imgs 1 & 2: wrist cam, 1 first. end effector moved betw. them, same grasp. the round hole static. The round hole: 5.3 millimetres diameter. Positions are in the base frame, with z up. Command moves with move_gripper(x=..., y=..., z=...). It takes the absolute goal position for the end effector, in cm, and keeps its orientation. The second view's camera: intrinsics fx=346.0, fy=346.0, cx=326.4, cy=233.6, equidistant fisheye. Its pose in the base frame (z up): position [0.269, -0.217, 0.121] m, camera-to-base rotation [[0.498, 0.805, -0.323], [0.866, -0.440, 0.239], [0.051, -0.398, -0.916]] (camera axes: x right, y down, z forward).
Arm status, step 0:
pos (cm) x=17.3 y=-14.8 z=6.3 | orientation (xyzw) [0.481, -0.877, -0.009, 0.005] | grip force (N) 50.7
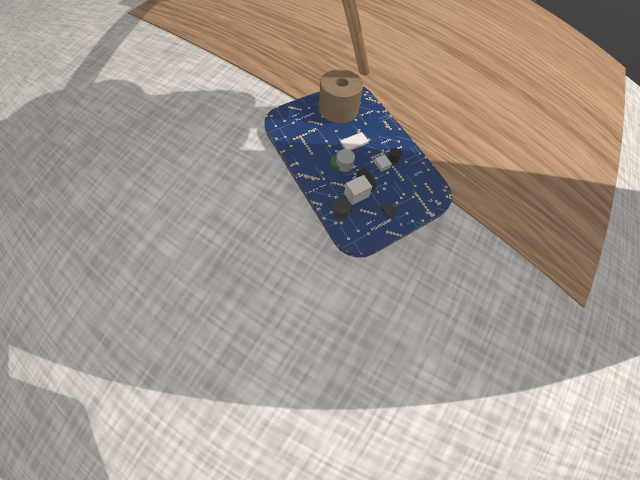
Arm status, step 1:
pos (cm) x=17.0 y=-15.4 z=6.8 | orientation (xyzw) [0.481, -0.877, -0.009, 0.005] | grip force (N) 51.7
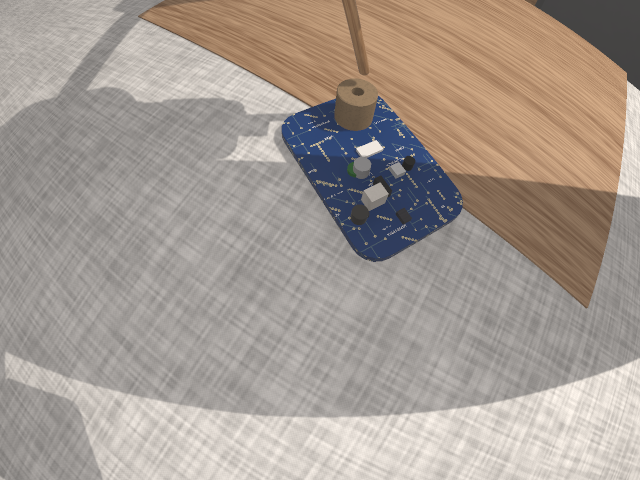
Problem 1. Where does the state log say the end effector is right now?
x=17.0 y=-15.4 z=6.8

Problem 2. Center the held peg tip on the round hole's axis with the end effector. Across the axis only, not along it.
move_gripper(x=17.3, y=-15.9, z=6.8)

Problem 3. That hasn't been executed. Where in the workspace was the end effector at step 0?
x=17.3 y=-14.8 z=6.3

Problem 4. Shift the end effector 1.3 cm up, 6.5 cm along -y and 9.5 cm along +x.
move_gripper(x=26.5, y=-21.9, z=8.1)
